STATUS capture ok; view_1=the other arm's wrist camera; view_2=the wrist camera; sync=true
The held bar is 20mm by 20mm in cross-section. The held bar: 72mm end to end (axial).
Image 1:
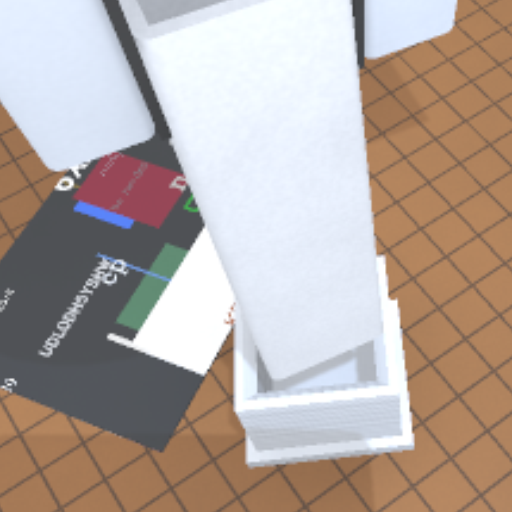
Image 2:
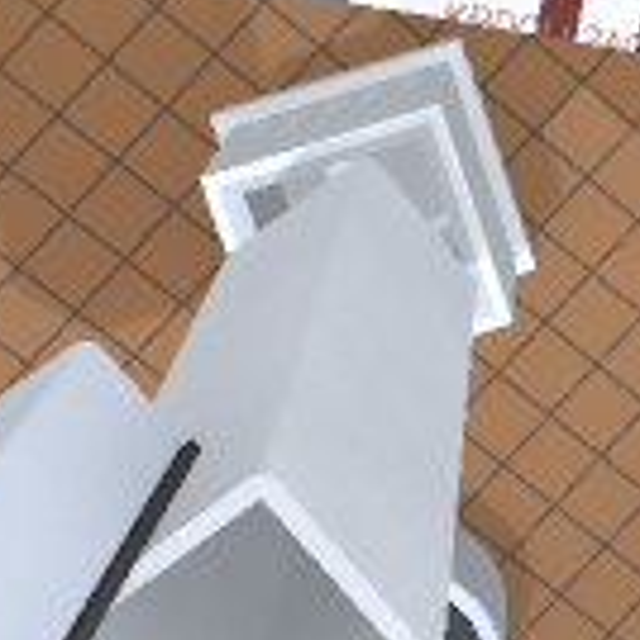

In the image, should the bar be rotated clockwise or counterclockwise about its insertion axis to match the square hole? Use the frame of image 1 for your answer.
clockwise
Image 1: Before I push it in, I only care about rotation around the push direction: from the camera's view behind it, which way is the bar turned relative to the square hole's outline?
Counterclockwise
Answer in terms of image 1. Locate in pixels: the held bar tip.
(307, 309)
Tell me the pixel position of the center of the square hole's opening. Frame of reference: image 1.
(313, 328)
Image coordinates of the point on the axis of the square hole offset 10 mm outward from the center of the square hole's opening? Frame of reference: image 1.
(305, 300)
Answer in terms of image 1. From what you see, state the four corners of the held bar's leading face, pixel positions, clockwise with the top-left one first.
(230, 286), (338, 242), (386, 333), (273, 383)
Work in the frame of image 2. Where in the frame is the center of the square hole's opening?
(358, 253)
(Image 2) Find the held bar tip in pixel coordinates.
(352, 274)
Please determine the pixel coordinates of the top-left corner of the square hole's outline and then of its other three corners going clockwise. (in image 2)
(239, 199), (418, 143), (474, 306), (299, 363)
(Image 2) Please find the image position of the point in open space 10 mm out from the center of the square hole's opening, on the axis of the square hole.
(349, 286)
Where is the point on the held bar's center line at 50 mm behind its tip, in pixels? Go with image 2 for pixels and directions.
(286, 501)
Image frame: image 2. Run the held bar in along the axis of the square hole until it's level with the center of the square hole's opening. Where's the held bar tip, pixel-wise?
(358, 252)
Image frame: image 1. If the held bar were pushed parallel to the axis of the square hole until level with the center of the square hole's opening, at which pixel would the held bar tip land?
(312, 328)
